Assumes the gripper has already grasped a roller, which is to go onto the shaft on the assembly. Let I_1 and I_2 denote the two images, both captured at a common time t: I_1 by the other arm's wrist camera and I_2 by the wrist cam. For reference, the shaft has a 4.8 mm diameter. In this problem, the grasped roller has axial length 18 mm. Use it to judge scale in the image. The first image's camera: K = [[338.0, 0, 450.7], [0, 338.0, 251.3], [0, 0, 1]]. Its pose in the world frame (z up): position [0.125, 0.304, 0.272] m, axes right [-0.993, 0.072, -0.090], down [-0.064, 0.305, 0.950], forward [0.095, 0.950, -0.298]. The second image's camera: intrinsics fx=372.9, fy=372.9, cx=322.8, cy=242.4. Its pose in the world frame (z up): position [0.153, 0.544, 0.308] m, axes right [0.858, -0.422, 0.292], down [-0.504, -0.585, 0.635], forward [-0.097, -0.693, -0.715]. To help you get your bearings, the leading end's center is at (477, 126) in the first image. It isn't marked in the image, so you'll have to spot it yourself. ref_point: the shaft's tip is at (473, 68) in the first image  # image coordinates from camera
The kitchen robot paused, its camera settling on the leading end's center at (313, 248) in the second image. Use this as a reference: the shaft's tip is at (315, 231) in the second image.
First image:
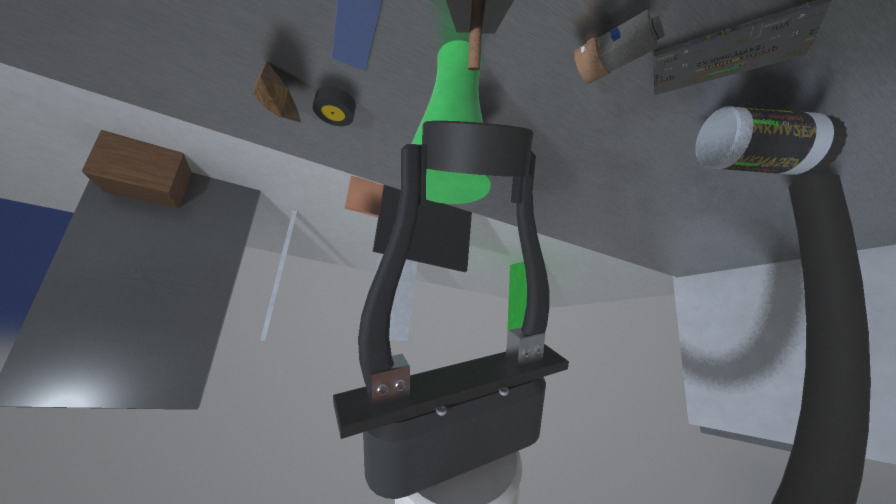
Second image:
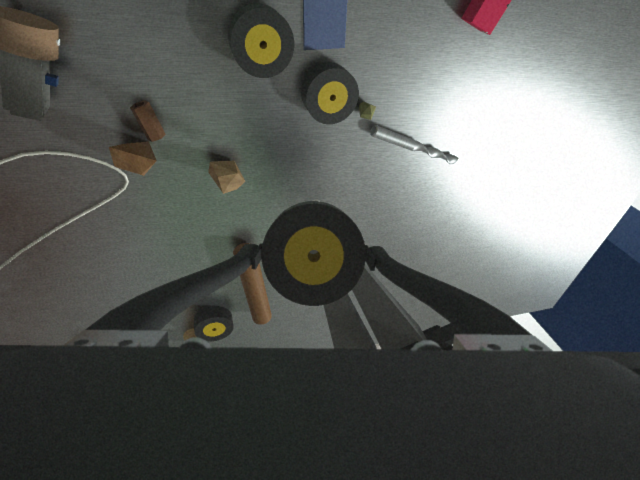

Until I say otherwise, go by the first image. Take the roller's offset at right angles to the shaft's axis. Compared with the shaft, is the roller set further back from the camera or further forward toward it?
Further forward
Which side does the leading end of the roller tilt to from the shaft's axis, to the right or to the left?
Right
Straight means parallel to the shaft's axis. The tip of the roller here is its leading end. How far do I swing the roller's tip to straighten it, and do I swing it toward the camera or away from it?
2°, away from the camera
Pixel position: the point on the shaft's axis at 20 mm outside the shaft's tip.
(471, 121)
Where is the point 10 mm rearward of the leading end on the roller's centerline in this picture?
(475, 152)
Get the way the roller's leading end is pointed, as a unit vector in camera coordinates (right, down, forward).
[0.08, -0.95, -0.29]
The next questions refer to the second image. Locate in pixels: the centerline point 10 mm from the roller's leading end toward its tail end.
(313, 252)
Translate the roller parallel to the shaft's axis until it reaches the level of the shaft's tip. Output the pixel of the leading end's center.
(313, 238)
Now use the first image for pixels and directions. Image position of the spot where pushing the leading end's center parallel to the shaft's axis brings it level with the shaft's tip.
(481, 67)
